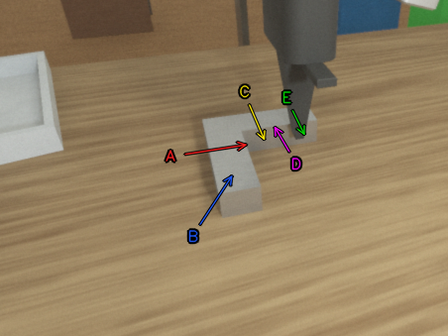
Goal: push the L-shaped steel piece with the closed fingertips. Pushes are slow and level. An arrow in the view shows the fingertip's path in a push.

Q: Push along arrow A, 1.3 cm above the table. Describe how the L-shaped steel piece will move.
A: It slides along with almost no turn.
